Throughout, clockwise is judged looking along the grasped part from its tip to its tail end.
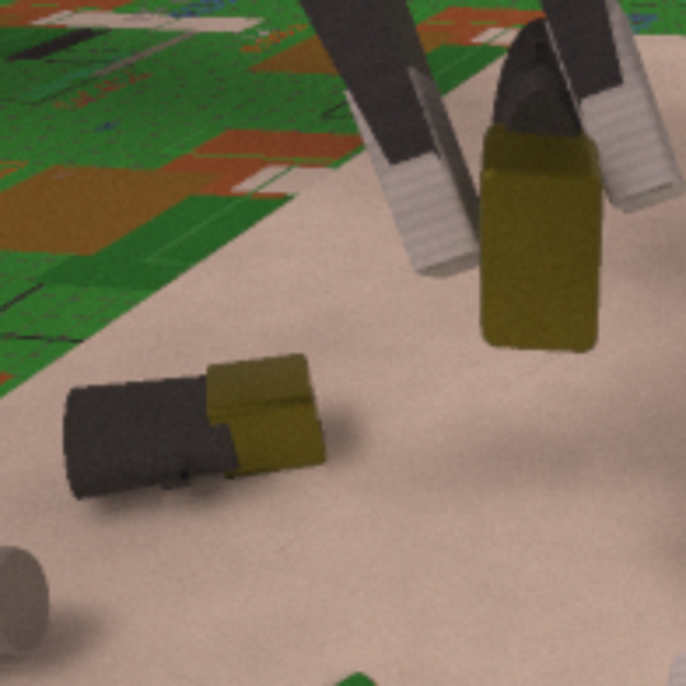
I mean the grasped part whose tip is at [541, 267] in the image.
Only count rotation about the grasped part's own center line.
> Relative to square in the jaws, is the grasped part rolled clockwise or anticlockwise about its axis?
Clockwise
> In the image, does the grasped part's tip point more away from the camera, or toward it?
Toward
